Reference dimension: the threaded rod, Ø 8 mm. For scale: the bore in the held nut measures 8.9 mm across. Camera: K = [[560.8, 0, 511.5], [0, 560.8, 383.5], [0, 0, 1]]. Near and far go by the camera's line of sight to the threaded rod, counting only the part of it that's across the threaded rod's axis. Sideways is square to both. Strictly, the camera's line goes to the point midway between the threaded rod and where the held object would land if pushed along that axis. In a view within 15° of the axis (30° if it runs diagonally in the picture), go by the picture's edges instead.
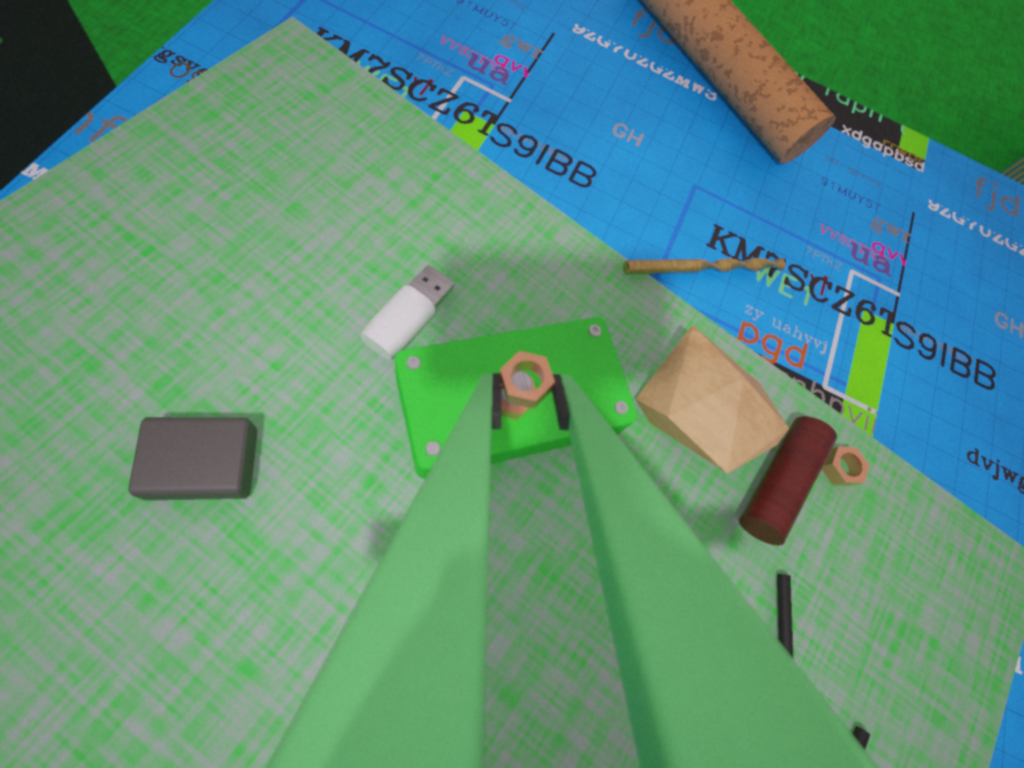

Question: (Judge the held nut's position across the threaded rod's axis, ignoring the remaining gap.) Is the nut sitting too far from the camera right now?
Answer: No
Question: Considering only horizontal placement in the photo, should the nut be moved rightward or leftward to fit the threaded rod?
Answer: It should be moved leftward.
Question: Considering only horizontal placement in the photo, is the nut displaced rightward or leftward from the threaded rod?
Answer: It's displaced rightward.
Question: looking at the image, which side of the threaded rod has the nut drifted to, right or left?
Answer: right
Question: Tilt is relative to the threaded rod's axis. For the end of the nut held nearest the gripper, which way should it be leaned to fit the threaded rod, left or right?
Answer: right
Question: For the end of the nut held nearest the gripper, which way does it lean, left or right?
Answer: left
